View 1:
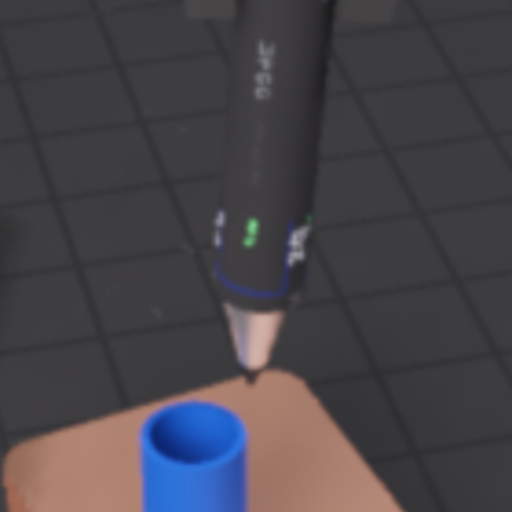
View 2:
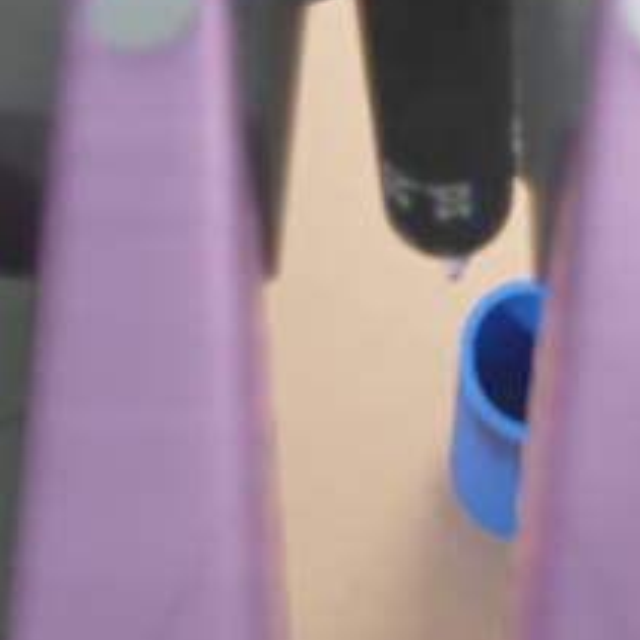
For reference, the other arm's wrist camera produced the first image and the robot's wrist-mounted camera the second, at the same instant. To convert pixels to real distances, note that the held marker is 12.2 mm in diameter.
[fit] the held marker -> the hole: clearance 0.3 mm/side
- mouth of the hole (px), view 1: [192, 435]
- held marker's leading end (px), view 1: [250, 383]
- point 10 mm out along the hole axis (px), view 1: [191, 380]
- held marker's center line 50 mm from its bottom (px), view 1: [279, 63]
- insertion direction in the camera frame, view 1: [0.00, 0.69, 0.72]
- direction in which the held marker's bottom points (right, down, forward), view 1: [-0.07, 0.69, 0.72]
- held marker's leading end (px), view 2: [454, 276]
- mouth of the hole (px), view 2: [532, 356]
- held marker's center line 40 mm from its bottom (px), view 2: [437, 37]
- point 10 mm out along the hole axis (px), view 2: [540, 312]
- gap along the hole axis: 11.7 mm
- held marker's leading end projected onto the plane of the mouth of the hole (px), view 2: [450, 328]
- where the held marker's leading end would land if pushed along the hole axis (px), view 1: [250, 447]

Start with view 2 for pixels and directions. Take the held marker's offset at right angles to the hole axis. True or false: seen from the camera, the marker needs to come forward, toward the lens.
True

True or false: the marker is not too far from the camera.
False

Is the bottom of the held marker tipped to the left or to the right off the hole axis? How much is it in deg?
right, 4 degrees
